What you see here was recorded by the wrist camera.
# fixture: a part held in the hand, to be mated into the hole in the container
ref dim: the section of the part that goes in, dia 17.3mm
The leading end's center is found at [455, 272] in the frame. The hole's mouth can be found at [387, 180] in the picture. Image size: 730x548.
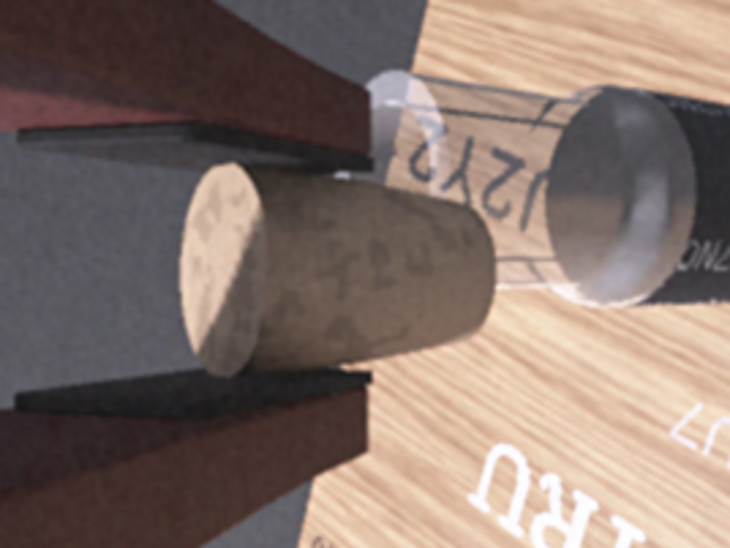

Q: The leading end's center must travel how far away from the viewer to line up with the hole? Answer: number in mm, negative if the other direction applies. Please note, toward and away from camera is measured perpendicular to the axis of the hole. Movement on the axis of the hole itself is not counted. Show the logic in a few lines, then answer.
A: Leading end at [455, 272], hole at [387, 180]
Gap along the axis ≈ 0.2 mm
Pushed straight in, it lands at [456, 272]
Its miss has a component of 72.7 px toward the viewer
Scale that way ≈ 5.19 px/mm
Offset = 72.7 / 5.19 = 14.0 mm
So: +14.0
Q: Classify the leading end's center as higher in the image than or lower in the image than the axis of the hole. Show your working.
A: Leading end at [455, 272], hole at [387, 180]
Gap along the axis ≈ 0.2 mm
Pushed straight in, it lands at [456, 272]
Its miss has a component of 89.2 px toward the bottom of the picture
Scale that way ≈ 9.47 px/mm
Offset = 89.2 / 9.47 = 9.4 mm
So: lower
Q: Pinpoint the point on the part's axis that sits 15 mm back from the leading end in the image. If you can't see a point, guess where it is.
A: [316, 271]
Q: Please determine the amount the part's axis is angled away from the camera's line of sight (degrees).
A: 56 degrees
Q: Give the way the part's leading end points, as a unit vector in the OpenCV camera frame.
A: [0.73, 0.02, 0.68]
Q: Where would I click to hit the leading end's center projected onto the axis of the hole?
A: [385, 180]
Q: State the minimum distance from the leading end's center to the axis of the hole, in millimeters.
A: 16.9 mm
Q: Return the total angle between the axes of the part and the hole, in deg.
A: 1 degree
